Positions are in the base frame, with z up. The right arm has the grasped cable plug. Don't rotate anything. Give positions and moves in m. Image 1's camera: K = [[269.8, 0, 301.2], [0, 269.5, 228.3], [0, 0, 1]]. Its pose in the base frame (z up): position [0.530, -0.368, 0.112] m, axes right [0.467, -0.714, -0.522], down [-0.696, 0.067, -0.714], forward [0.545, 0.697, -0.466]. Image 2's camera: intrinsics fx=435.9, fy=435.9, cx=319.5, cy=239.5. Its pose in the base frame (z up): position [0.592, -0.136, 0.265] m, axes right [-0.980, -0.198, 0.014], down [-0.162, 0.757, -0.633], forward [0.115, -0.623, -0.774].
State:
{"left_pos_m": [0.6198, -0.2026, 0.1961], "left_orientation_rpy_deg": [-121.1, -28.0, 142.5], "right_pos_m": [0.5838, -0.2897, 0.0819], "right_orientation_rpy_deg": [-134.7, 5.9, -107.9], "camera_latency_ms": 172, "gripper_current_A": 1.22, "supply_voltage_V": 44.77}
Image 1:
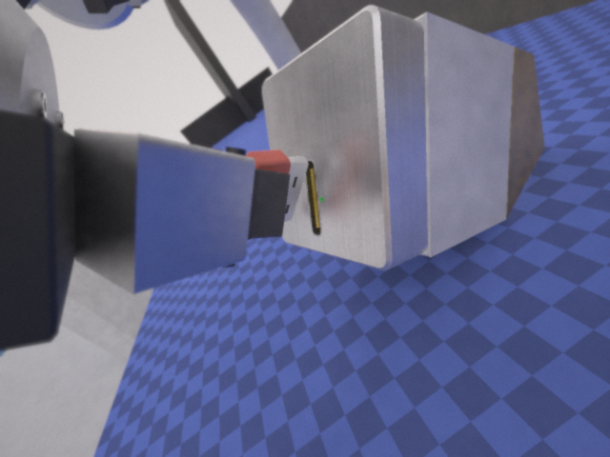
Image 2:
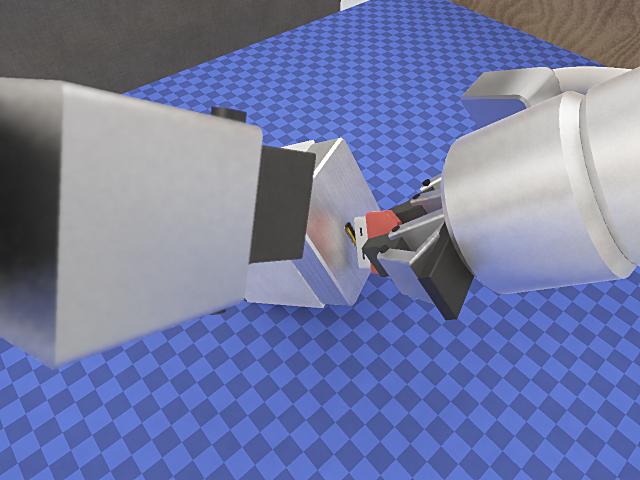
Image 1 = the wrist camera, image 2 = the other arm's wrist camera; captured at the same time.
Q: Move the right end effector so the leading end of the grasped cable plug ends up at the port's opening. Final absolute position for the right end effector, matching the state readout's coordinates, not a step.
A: [0.5847, -0.2942, 0.0759]
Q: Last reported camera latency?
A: 172 ms
